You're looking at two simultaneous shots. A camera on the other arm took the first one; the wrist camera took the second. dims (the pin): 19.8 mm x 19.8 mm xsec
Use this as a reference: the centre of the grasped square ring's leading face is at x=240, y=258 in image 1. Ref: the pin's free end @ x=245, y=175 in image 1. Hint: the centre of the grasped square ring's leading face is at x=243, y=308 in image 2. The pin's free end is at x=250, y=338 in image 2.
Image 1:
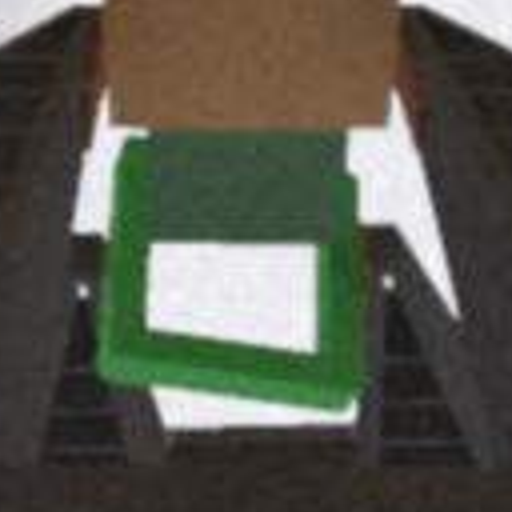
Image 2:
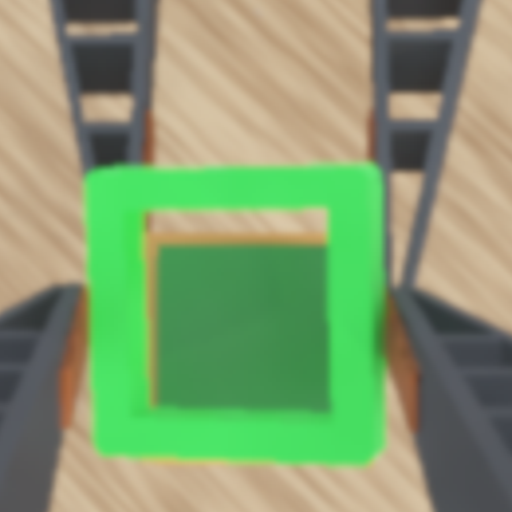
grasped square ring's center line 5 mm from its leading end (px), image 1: x=229, y=279
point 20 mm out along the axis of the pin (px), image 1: x=243, y=297
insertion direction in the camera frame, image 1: [-0.02, -0.76, -0.65]
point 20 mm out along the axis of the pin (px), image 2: x=244, y=326
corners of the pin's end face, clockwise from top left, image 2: x=156, y=243, x=346, y=243, x=347, y=435, x=155, y=433
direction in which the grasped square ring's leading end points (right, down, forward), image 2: [0.34, -0.08, 0.94]
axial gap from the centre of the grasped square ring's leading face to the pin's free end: 10.7 mm
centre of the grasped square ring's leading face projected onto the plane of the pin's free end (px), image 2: x=246, y=316
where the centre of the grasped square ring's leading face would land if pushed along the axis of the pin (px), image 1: x=241, y=191

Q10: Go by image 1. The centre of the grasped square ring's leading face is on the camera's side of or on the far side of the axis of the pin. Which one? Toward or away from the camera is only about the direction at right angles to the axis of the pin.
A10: camera's side

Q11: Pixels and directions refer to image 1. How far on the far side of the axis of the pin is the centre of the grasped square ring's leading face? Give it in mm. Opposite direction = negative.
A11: -2.3

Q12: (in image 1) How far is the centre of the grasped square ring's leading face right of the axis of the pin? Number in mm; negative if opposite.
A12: -0.4

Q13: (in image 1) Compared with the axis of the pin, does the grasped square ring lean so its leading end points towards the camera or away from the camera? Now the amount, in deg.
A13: towards, 11°

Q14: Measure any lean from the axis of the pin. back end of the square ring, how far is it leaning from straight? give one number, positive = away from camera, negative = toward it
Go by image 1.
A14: +11°

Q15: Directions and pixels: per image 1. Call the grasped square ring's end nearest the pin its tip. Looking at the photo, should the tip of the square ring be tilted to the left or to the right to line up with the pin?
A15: To the left.

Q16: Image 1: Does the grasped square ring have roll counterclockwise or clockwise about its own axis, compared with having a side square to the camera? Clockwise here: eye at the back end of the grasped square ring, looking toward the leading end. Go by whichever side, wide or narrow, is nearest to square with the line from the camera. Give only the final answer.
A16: clockwise

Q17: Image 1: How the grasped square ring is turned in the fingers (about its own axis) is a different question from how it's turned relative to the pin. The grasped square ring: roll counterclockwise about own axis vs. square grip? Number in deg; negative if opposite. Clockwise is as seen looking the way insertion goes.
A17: +2

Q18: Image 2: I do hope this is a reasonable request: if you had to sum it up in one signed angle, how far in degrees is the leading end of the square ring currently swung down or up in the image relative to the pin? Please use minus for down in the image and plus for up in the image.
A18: +11°

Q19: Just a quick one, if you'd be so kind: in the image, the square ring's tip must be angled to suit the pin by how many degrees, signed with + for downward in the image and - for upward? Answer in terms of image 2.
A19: +11°
